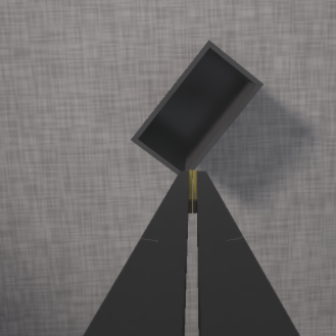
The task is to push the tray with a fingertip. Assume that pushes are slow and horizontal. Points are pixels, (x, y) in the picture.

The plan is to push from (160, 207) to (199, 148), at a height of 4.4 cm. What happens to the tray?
It slides, and turns counterclockwise by about 15° (seen from above).
